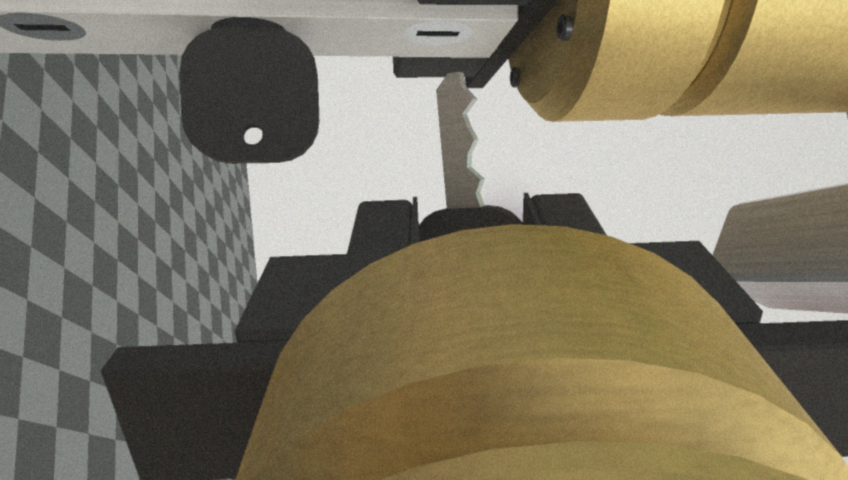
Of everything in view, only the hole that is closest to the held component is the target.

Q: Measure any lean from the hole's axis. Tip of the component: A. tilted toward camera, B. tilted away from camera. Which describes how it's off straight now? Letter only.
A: A
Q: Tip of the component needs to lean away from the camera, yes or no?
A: Yes
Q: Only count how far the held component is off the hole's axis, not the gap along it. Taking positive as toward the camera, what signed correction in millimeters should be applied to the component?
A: +2.1 mm
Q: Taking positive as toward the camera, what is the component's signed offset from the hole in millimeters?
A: -2.1 mm
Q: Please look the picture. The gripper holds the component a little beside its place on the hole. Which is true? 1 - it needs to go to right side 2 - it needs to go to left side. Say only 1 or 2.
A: 2
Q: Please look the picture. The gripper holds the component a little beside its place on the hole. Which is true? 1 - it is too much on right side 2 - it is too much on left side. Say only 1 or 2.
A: 1
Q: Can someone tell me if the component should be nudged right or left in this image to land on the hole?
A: It should be nudged left.
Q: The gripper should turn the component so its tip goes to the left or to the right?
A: So the tip goes to the right.
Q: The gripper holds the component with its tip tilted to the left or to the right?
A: The tip is tilted to the left.
